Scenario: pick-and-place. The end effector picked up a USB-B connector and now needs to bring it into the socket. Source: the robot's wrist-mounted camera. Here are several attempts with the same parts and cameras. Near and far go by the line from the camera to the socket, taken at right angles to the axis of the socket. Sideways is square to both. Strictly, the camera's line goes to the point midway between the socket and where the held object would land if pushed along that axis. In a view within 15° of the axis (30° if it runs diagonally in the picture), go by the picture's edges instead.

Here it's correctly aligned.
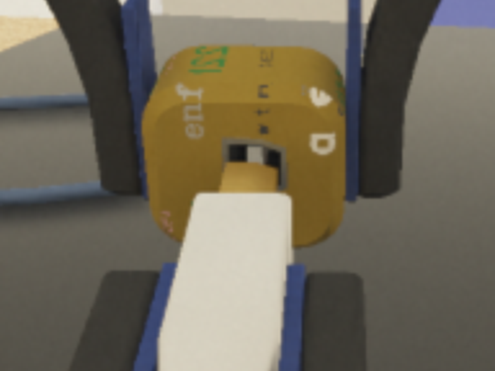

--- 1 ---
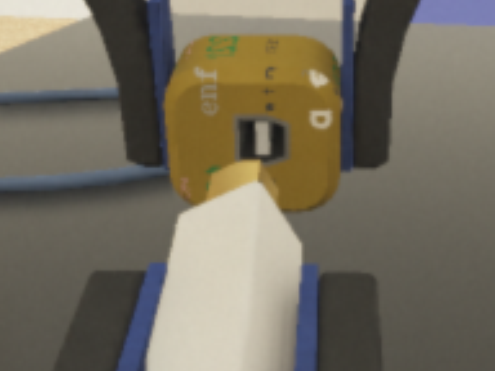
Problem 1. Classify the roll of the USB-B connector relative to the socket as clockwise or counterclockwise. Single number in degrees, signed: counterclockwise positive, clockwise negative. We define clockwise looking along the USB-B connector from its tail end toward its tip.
+27.3
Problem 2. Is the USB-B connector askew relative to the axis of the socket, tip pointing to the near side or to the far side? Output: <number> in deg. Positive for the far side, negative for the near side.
-0.1
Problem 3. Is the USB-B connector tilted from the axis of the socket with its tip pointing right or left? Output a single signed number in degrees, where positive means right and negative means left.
-1.4
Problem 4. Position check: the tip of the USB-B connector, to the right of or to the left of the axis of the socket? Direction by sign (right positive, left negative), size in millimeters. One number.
-1.2
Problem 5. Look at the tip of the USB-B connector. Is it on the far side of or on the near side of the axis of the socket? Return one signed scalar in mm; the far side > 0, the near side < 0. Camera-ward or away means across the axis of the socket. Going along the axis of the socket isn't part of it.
-6.6
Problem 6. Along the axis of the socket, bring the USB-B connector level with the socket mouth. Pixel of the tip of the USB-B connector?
(260, 106)
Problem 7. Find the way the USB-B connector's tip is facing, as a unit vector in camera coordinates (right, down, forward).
[-0.03, -0.48, 0.88]

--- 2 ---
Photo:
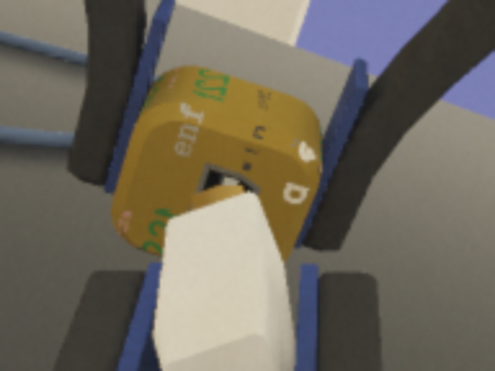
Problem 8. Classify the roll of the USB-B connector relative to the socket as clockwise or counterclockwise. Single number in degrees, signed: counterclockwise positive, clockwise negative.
+37.2
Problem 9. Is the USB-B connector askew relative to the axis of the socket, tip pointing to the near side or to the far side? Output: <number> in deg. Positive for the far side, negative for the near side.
+10.4
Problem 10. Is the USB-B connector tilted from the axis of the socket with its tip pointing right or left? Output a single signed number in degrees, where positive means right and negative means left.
-4.9
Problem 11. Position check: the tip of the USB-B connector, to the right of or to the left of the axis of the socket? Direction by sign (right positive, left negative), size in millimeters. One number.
+0.3
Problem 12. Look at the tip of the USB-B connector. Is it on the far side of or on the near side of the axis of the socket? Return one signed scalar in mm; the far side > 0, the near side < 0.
-4.3
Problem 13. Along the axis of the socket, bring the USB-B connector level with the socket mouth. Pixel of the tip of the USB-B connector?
(232, 175)
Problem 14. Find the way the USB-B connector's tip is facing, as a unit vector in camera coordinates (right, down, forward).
[-0.13, -0.31, 0.94]

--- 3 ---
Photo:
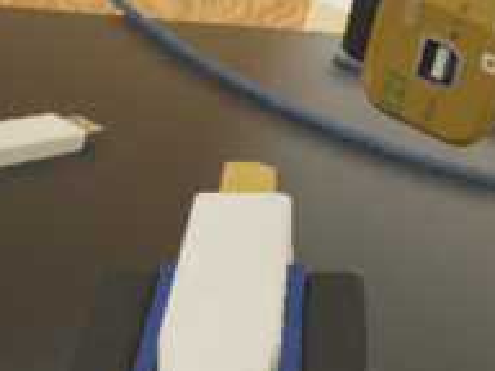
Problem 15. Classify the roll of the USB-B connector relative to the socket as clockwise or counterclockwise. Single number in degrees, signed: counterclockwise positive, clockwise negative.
+12.1
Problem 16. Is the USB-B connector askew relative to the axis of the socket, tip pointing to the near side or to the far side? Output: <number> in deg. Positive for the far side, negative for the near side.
+21.3
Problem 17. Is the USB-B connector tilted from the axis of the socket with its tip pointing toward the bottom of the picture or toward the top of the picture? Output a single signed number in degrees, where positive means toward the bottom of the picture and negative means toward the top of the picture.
-24.7
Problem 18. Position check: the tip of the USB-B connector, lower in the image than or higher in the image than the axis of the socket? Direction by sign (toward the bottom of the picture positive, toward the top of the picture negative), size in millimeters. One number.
+2.9
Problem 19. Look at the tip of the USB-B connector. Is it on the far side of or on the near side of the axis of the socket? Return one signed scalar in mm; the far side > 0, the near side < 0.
+3.7
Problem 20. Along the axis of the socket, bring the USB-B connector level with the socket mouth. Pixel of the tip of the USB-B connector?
(431, 84)
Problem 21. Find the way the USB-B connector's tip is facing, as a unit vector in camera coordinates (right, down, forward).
[0.00, -0.47, 0.88]

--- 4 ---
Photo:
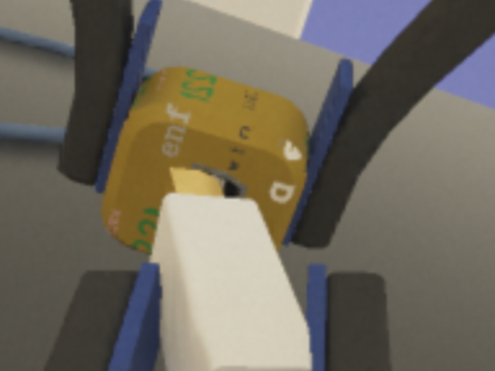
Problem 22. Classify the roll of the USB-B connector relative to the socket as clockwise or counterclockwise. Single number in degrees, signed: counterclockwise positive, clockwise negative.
+4.0
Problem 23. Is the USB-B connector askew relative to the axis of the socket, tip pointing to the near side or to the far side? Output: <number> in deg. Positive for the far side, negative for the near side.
+6.8
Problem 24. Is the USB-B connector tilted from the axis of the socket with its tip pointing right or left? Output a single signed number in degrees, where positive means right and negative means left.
-15.3
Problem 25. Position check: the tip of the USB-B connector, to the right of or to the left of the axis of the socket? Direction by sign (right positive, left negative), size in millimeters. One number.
-3.6
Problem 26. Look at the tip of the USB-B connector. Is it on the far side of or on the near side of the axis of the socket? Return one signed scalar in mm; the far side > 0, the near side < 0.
-7.8
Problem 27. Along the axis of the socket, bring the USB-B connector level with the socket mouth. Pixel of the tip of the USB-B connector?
(200, 151)
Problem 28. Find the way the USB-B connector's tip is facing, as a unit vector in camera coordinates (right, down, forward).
[-0.29, -0.42, 0.86]

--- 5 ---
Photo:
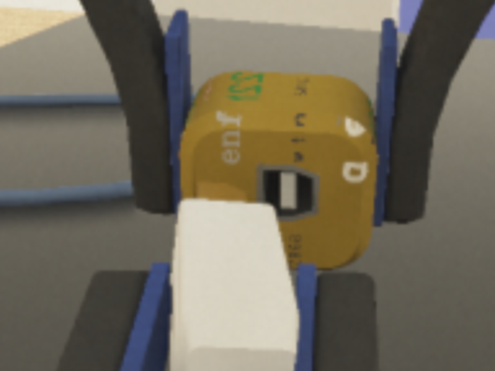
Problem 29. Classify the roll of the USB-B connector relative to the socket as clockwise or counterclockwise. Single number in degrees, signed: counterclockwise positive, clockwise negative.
-6.8
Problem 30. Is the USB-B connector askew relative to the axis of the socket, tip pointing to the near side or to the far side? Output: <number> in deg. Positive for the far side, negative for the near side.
+10.2
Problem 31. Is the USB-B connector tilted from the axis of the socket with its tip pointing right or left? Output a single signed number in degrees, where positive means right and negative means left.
-7.9
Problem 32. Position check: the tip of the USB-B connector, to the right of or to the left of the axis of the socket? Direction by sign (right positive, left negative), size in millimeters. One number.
-10.0
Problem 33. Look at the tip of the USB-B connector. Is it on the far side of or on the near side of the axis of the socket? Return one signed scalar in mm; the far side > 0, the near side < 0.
-0.4
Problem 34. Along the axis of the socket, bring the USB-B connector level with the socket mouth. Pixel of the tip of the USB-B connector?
(224, 182)
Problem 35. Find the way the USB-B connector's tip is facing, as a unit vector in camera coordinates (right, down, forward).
[-0.17, -0.33, 0.93]
